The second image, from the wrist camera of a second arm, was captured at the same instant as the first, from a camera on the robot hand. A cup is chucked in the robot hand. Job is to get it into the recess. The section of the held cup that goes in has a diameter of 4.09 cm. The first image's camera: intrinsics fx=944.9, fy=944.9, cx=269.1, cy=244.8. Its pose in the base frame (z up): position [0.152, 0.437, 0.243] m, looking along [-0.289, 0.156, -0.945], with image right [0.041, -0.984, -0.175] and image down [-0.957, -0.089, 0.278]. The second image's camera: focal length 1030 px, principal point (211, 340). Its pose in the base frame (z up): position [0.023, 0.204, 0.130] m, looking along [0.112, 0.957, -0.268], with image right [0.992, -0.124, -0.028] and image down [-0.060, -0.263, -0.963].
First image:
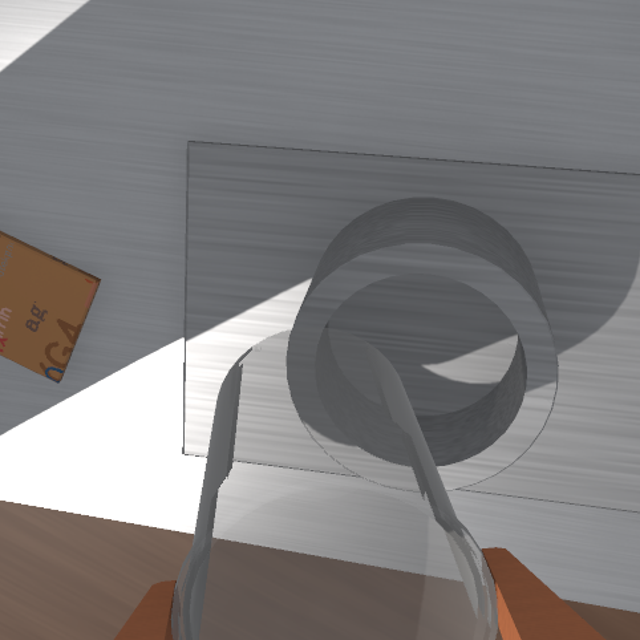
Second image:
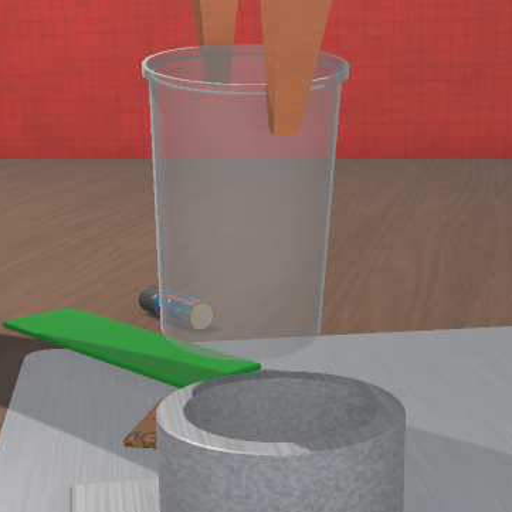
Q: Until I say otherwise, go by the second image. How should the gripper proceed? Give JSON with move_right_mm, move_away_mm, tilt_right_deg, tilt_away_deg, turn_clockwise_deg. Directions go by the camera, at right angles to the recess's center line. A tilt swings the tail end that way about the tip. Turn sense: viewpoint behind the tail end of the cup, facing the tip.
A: {"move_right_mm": 9.3, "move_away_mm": -20.3, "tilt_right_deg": -2, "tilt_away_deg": 10, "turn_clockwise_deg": 0}
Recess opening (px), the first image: (418, 373)
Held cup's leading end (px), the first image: (311, 417)
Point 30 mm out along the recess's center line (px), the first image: (414, 436)
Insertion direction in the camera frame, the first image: [0.18, -0.28, 0.94]
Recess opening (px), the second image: (279, 407)
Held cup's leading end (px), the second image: (240, 324)
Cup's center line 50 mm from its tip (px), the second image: (244, 131)
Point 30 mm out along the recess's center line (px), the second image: (278, 285)
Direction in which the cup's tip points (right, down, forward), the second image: [0.00, 0.90, 0.44]
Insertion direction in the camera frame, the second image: [0.03, 0.96, 0.27]
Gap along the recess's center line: 16 mm
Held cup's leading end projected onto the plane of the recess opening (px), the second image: (241, 382)
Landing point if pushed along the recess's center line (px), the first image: (320, 386)
